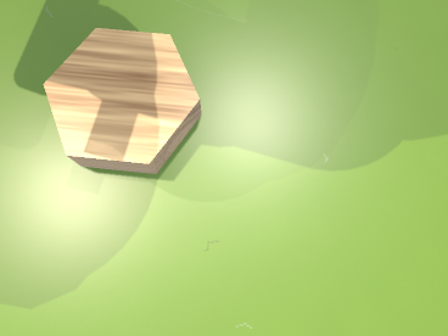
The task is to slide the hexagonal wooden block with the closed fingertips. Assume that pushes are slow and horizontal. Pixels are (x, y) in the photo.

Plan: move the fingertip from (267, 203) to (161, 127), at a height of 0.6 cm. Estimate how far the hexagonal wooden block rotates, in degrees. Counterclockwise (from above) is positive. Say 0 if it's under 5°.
0

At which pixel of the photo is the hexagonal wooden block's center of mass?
(125, 100)
